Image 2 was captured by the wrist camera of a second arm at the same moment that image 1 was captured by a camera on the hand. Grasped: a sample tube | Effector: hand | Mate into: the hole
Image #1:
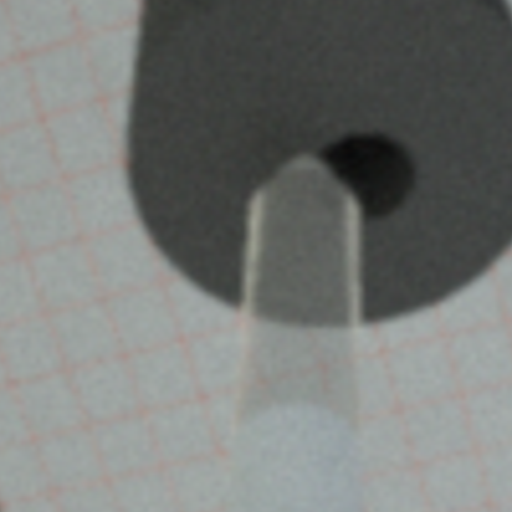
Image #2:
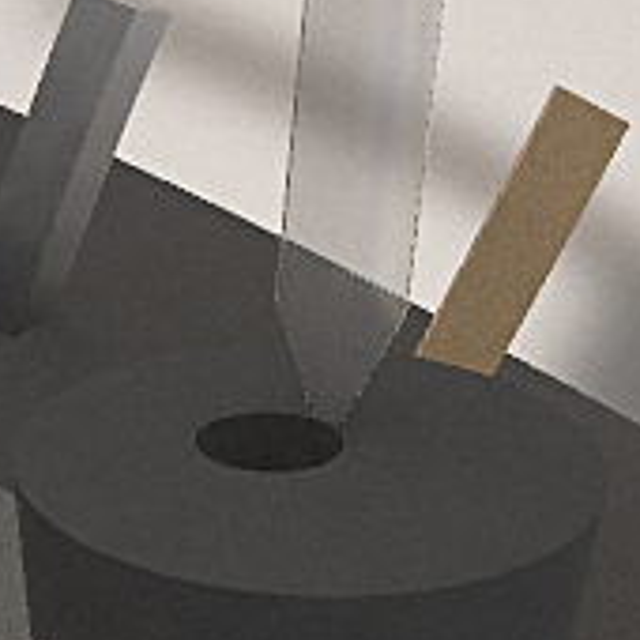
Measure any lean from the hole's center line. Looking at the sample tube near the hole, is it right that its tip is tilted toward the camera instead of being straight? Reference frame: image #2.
Yes
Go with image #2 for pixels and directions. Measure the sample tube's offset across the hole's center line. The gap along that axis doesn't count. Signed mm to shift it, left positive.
6 mm
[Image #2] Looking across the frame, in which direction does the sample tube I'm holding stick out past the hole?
To the right.
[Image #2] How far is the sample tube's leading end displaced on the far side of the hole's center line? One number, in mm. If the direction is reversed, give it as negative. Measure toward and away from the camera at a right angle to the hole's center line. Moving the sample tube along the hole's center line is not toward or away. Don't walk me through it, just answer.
6
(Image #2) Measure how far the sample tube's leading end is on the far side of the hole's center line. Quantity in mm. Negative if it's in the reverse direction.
6
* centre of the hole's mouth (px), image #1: [363, 177]
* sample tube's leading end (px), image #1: [305, 165]
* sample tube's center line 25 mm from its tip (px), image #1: [301, 278]
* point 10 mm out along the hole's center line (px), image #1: [370, 221]
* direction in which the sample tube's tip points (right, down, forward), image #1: [0.02, -0.59, 0.80]
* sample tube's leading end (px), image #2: [328, 417]
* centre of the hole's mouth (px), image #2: [269, 440]
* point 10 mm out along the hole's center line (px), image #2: [272, 337]
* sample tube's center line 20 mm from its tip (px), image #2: [351, 214]
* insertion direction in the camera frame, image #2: [-0.04, 0.91, 0.41]
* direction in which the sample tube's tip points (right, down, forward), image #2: [-0.10, 0.93, 0.37]
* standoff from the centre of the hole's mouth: 0 mm
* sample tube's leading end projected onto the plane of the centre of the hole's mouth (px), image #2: [328, 419]
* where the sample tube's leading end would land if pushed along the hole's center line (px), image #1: [305, 164]
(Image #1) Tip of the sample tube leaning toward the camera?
No
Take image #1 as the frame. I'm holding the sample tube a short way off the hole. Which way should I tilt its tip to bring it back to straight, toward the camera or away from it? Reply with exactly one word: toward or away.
toward
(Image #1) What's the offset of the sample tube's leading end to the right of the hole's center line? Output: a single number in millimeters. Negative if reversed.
-7
